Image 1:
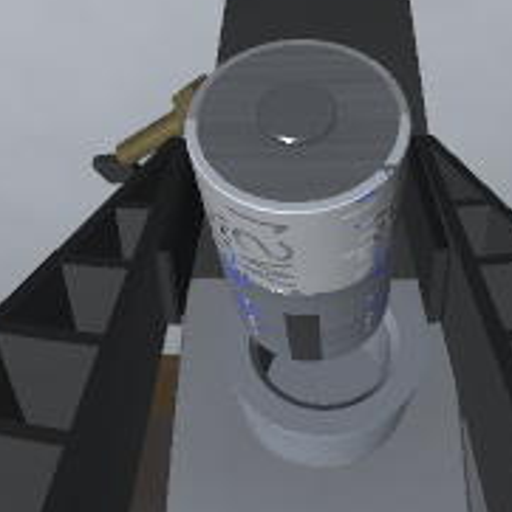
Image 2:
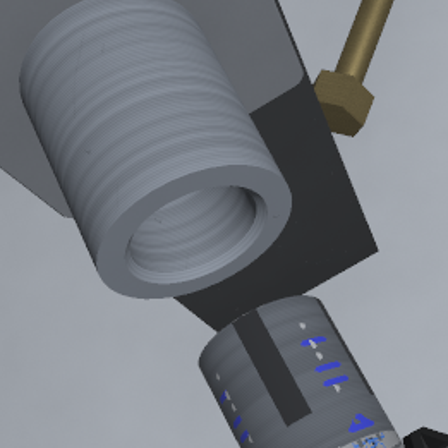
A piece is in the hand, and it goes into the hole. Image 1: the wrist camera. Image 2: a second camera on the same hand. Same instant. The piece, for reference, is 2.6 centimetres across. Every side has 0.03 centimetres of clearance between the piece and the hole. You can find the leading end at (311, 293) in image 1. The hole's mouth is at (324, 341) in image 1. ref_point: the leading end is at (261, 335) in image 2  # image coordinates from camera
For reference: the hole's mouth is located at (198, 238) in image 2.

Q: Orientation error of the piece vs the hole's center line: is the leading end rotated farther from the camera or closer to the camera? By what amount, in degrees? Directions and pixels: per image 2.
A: 1° closer
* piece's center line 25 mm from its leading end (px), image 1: (305, 223)
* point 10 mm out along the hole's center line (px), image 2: (218, 279)
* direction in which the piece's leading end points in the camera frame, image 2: [-0.47, -0.84, 0.26]
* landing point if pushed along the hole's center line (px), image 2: (210, 234)
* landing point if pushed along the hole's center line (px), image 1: (312, 337)
